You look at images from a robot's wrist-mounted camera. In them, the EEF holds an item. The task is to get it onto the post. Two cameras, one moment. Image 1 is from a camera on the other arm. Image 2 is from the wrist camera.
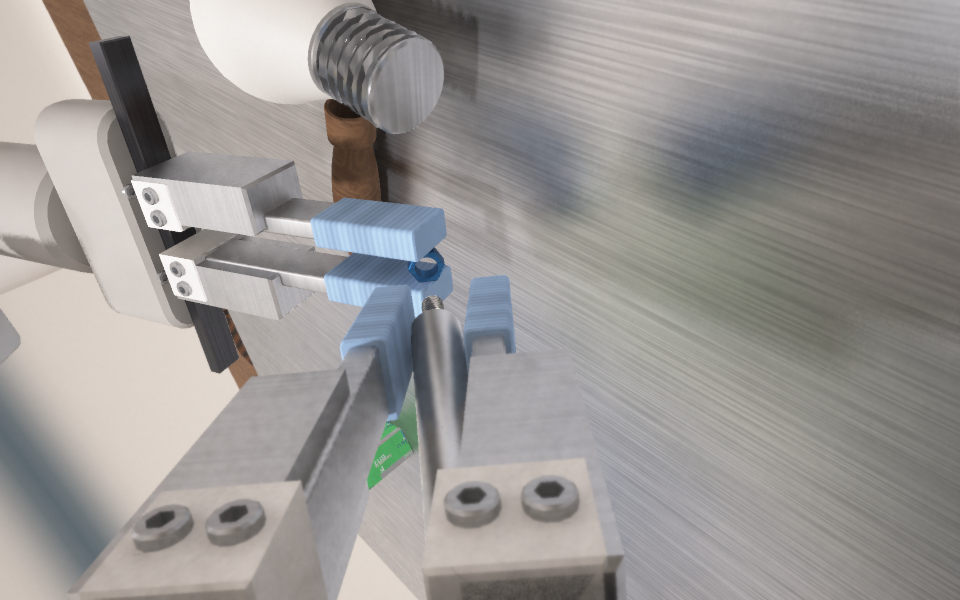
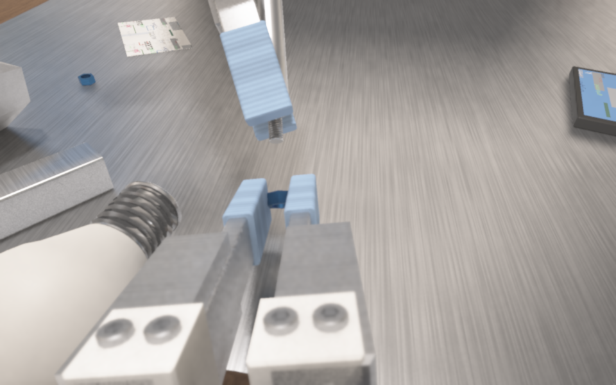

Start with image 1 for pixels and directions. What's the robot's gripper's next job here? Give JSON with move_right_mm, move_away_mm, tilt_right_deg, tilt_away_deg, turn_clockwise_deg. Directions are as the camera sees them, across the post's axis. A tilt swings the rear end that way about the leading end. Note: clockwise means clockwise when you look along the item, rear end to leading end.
{"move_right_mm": 0.3, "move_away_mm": -0.3, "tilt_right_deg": 0, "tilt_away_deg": 0, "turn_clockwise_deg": 0}
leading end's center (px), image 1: (426, 268)
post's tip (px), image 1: (432, 304)
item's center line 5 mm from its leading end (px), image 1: (425, 260)
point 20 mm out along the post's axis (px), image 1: (427, 270)
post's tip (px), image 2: (276, 141)
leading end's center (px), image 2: (280, 193)
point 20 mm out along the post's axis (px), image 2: (279, 188)
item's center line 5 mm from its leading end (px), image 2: (280, 205)
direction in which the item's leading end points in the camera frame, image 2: [-0.07, -0.97, 0.24]
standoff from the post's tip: 22 mm
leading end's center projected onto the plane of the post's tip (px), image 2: (276, 141)
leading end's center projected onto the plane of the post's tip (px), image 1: (431, 305)
